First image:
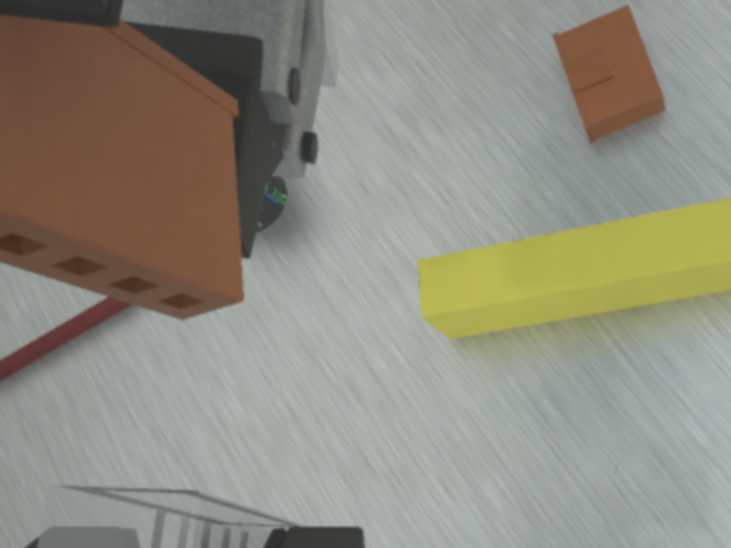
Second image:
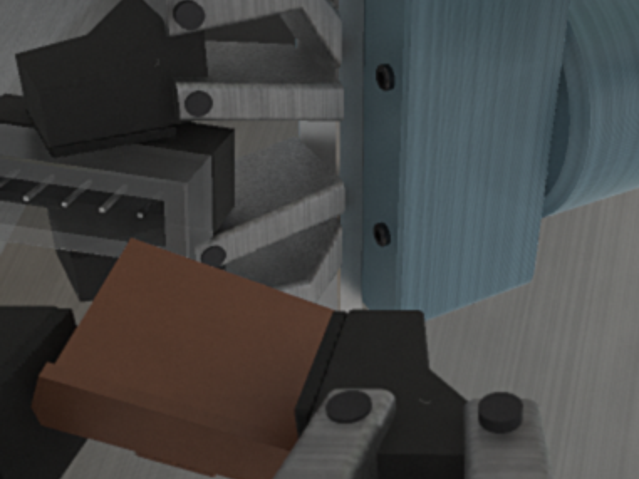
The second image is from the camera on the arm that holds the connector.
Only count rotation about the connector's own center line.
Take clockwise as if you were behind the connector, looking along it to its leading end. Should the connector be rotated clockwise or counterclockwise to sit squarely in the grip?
counterclockwise

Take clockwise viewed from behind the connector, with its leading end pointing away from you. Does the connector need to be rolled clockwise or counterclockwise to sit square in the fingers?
counterclockwise

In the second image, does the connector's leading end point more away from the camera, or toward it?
away
